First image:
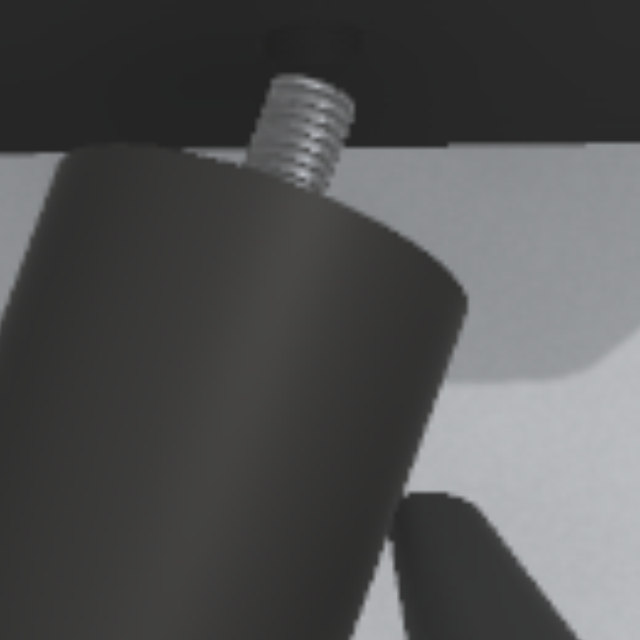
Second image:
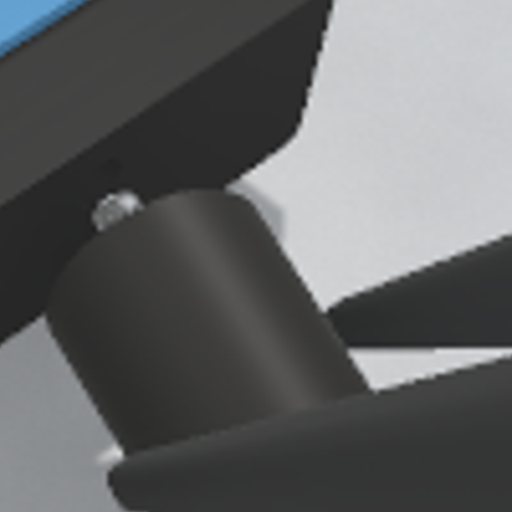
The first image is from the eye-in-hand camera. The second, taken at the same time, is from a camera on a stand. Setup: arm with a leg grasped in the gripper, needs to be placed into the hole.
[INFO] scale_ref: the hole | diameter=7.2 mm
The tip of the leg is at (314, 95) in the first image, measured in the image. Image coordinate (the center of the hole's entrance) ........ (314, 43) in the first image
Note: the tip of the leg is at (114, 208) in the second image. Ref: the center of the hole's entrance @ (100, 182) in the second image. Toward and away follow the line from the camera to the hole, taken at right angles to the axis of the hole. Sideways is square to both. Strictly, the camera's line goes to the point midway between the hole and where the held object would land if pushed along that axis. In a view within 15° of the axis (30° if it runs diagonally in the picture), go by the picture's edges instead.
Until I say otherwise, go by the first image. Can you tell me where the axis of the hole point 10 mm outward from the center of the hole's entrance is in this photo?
(318, 192)
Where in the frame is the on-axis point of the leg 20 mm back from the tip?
(212, 377)
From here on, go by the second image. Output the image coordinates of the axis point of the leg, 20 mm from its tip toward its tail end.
(192, 333)
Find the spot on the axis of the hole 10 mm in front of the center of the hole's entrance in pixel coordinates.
(163, 232)
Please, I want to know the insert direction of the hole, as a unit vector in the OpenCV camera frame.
[-0.69, -0.54, 0.49]
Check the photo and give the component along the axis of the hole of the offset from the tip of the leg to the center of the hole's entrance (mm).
2.7
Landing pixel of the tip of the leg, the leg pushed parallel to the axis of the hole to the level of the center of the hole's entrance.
(98, 194)
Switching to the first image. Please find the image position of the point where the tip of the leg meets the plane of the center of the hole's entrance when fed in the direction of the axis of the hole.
(313, 56)
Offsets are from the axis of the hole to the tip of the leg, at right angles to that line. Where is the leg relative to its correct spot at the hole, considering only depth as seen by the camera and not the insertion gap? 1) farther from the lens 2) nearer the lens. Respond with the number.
1
